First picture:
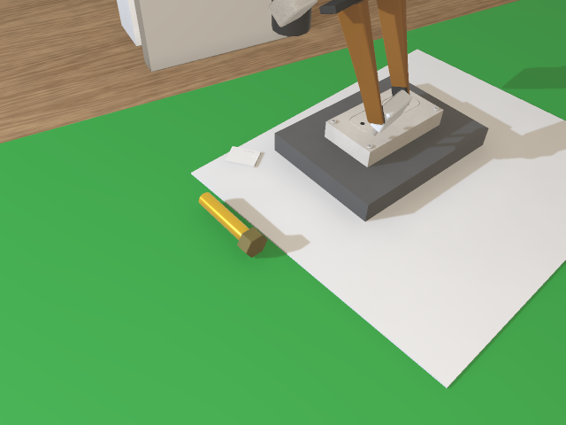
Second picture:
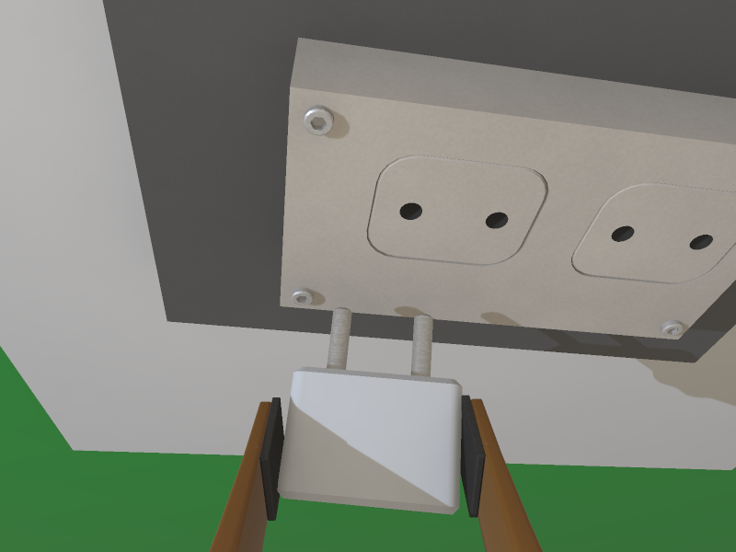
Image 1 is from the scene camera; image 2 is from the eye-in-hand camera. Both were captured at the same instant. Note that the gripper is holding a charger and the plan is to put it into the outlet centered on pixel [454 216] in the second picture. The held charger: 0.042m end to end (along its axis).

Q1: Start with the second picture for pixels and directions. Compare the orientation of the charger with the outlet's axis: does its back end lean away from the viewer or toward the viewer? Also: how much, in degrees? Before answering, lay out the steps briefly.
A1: If it were straight, the charger would be seen about 52° from end-on
It's seen about 71° from end-on
Its back end leans 71 - 52 = 19° away from the viewer, so its leading end points toward the viewer
Answer: away, 19°
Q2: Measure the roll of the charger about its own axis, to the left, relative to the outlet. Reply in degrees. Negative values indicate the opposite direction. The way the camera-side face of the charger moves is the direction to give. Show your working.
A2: Across its leading end, its midline runs from (334, 309) to (432, 317)
Matched to the outlet, that would run from (334, 306) to (431, 319)
So it's rolled about 8° to the left
Answer: 8
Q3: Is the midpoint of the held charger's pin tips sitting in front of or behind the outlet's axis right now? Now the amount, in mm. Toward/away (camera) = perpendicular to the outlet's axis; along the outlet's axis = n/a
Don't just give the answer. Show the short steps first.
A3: The second picture: leading end at (383, 313), outlet at (454, 216)
The first picture: leading end at (380, 129), outlet at (369, 120)
Let g be the gap along the axis, d the offset away from the second picture's camera, and s the offset to the right in the second picture
s ≈ -17.9 mm
In the second picture it looks 19.2 mm out along the axis: 0.68 g + 0.73 d + 0.08 s = 19.2
In the first picture it looks -7.0 mm out along the axis: 0.81 g - 0.22 d + 0.54 s = -7.0
Solving: g = 8.8 mm, d = 20.1 mm
Answer: behind, 20.1 mm
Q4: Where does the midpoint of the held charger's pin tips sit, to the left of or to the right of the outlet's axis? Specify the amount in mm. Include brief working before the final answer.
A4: Leading end at (383, 313), outlet at (454, 216)
Gap along the axis ≈ 8.8 mm
Pushed straight in, it lands at (382, 284)
Its miss has a component of 78.0 px to the left
Scale that way ≈ 4.37 px/mm
Offset = 78.0 / 4.37 = 17.8 mm
Answer: left, 17.8 mm
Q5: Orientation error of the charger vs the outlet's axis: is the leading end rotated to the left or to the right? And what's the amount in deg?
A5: right, 8°
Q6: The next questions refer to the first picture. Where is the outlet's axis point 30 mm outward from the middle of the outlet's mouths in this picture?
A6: (373, 94)
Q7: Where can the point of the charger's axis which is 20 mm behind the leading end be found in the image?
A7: (387, 116)
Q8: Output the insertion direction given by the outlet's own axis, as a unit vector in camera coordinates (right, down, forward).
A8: [-0.02, 0.70, 0.72]
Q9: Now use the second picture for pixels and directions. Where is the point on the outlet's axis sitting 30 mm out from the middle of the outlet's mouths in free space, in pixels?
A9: (473, 328)
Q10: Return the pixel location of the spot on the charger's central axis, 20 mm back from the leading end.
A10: (376, 398)
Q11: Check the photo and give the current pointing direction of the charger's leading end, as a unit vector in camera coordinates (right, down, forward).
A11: [0.09, -0.92, 0.38]
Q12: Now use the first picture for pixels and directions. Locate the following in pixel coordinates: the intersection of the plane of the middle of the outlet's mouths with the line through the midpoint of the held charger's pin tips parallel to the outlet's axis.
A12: (378, 136)
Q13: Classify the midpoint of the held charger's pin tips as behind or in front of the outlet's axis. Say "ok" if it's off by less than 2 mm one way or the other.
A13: in front
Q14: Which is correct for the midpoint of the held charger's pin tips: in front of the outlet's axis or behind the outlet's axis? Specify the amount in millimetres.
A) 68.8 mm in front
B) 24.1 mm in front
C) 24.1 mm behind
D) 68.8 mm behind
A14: B
